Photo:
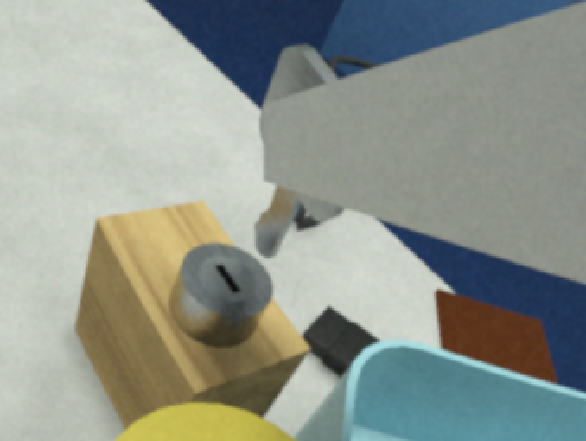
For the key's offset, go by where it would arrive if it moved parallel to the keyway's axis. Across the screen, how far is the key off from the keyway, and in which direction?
4.3 mm to the right
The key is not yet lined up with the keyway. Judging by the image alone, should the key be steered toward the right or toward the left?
Toward the left
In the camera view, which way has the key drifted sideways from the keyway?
To the right
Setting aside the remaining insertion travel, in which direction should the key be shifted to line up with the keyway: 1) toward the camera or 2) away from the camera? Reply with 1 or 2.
1
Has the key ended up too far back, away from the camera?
Yes
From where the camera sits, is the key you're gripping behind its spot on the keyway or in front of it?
Behind
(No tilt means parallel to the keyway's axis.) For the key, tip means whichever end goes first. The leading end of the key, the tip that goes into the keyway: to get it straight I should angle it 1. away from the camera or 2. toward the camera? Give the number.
2
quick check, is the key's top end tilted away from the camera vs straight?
no
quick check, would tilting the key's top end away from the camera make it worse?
no
